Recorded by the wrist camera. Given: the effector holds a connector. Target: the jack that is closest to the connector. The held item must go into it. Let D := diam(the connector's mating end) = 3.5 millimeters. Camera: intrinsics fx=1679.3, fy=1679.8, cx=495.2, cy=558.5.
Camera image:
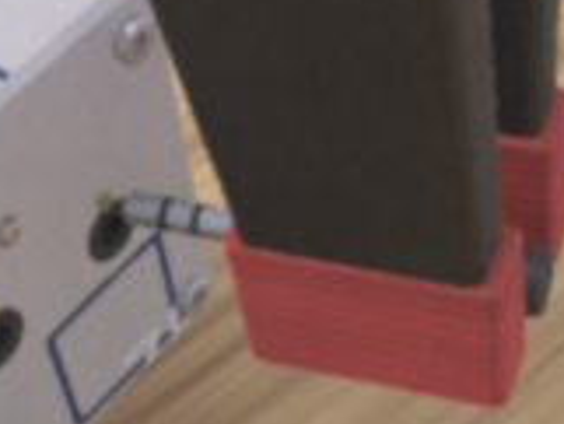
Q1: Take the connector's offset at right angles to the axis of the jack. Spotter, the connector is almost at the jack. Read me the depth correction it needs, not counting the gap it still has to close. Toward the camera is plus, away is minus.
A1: -3.6 mm
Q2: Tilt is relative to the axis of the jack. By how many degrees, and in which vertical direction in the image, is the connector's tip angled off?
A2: 17° down
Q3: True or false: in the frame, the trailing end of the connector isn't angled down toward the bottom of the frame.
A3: True
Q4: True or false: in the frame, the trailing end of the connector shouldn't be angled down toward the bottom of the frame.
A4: False
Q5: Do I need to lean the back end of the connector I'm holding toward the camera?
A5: Yes.
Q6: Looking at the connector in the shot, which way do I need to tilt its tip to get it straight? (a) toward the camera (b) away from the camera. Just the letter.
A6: b
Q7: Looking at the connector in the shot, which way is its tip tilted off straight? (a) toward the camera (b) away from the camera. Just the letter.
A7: a
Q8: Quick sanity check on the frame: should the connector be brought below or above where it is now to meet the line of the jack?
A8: Below
